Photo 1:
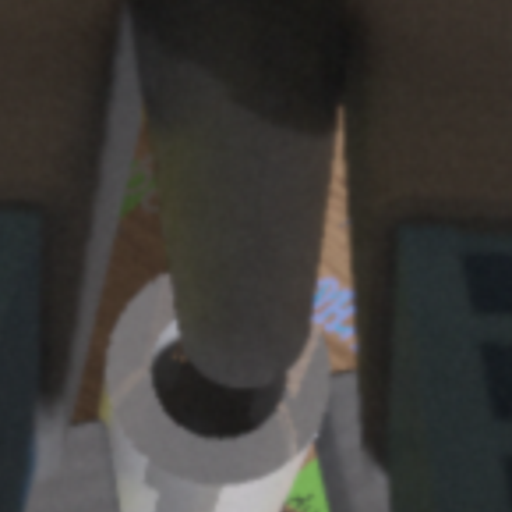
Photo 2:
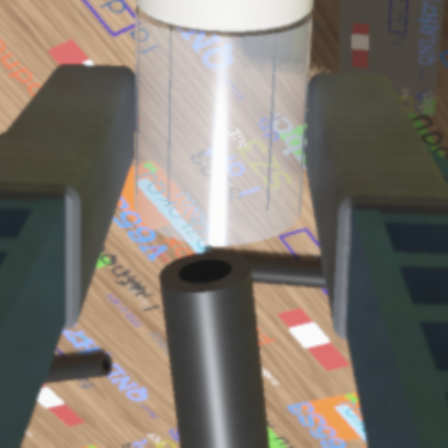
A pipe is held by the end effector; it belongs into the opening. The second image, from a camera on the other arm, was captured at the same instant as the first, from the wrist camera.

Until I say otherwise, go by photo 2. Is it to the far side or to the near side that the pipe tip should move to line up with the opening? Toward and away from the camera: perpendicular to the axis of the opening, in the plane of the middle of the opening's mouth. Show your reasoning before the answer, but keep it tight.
Photo 2: tip at (205, 271), opening at (218, 202)
Photo 1: tip at (244, 318), opening at (219, 370)
Let g be the gap along the axis, d the offset away from photo 2's camera, and s the offset to the right in photo 2
s ≈ -1.4 mm
In photo 2 it looks 8.5 mm out along the axis: 0.89 g - 0.46 d = 8.5
In photo 1 it looks 4.8 mm out along the axis: 0.32 g + 0.84 d - 0.43 s = 4.8
Solving: g = 10.1 mm, d = 1.1 mm
Final answer: near side
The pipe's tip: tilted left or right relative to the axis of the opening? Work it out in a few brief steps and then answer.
Tip at (205, 271)
20 mm back along its center line: (221, 413)
If it were straight, that would be at (201, 404)
The difference has a component of 19.9 px right
At about 7.59 px/mm, that's 19.9 / 7.59 = 2.6 mm
Its tail end leans asin(2.6 / 20) = 7° that way, so its tip points left
Final answer: left
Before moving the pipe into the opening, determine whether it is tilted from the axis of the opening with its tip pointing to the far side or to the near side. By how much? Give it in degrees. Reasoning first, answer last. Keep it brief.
Tip at (205, 271)
20 mm back along its center line: (221, 413)
If it were straight, that would be at (201, 404)
The difference has a component of 10.5 px to the near side
At about 5.12 px/mm, that's 10.5 / 5.12 = 2.1 mm
Its tail end leans asin(2.1 / 20) = 6° that way, so its tip points to the far side
Final answer: far side, 6°
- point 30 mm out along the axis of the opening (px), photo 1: (257, 245)
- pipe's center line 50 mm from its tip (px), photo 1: (243, 145)
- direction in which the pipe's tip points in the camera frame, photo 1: [-0.03, 0.44, 0.90]
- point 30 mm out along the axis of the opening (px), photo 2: (212, 409)
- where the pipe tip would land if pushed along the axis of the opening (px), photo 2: (207, 198)
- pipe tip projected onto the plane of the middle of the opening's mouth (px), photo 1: (232, 356)
